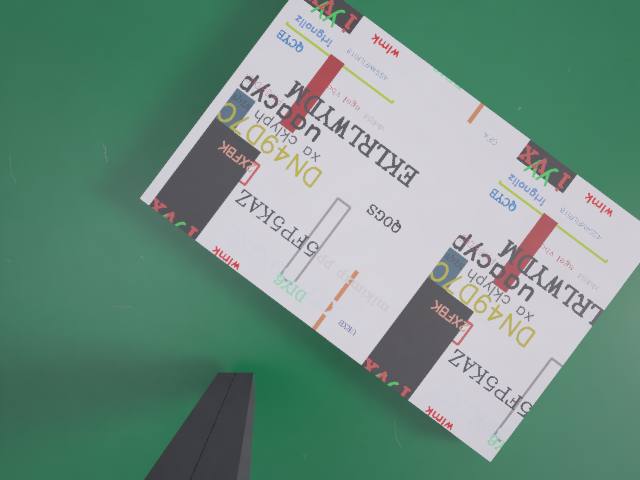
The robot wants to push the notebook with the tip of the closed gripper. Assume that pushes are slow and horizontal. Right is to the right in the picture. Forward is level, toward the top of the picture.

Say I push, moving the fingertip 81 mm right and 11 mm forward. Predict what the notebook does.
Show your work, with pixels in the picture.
The push goes from [237, 382] to [498, 348].
In the picture, it goes mostly right.
The center of mass is at [395, 218].
The push's line passes below the center of mass.
Pushing right, below the center of mass, turns it counterclockwise.
Answer: It slides, and turns counterclockwise by about 25° (seen from above).

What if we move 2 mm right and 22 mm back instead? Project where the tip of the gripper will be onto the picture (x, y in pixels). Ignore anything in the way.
[243, 453]
